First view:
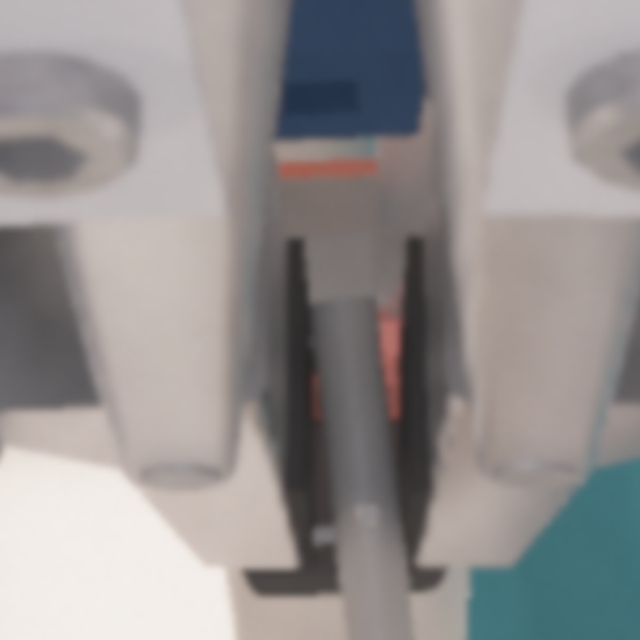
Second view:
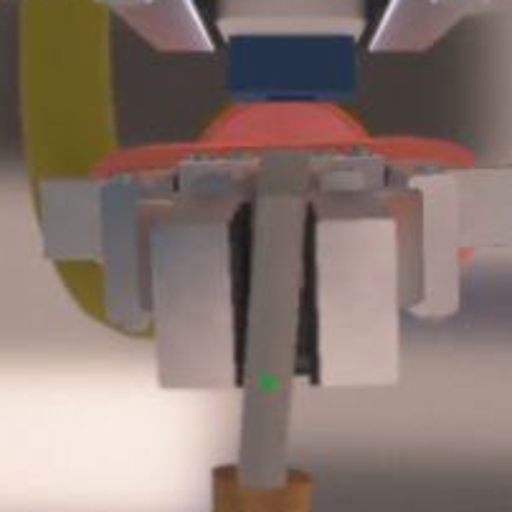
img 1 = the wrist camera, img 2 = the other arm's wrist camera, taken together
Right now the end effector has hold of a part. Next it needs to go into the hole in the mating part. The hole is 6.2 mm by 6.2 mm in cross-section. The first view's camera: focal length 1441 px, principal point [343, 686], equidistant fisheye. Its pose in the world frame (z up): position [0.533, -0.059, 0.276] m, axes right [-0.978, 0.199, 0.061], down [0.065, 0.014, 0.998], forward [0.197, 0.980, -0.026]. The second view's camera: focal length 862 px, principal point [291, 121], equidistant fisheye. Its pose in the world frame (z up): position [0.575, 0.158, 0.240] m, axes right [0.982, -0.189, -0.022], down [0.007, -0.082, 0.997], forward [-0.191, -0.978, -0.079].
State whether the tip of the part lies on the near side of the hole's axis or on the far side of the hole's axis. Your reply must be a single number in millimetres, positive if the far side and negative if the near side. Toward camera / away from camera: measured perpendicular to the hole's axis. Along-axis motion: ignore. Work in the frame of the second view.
-11.7
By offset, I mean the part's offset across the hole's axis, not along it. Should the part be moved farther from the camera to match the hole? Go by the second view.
Yes
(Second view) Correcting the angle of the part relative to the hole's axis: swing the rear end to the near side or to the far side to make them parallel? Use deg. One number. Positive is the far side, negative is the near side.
+9
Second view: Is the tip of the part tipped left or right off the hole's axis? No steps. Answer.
right
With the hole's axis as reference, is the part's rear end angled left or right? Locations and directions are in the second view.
left
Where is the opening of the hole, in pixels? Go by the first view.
[320, 99]
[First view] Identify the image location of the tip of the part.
[334, 240]
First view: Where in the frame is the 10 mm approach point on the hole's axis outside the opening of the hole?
[324, 215]
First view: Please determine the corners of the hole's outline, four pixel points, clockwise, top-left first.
[279, 84], [359, 81], [359, 113], [283, 116]
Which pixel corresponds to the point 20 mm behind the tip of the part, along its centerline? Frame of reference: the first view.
[360, 472]
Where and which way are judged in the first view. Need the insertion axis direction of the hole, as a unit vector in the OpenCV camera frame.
[-0.04, -1.00, 0.03]
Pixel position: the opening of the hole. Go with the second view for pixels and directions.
[291, 98]
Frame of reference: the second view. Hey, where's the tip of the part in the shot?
[286, 153]
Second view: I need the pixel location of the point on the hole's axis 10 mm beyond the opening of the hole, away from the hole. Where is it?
[291, 171]
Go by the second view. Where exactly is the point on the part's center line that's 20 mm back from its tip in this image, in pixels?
[273, 318]
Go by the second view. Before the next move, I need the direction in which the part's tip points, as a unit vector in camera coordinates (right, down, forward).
[0.07, -0.97, 0.22]
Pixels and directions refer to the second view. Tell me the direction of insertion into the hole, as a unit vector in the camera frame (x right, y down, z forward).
[0.00, -1.00, 0.07]
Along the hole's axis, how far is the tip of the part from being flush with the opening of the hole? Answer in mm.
7.9 mm
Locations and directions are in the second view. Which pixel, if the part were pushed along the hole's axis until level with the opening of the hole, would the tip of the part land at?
[286, 88]
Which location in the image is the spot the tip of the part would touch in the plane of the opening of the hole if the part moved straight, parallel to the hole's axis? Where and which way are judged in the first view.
[331, 155]
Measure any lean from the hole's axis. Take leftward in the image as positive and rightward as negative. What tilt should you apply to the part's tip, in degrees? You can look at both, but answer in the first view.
-4°
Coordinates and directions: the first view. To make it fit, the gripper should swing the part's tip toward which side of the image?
Right
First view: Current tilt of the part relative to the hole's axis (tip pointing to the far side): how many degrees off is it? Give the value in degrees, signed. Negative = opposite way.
-9
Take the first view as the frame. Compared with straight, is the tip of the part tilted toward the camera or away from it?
The tip is tilted 9° toward the camera.
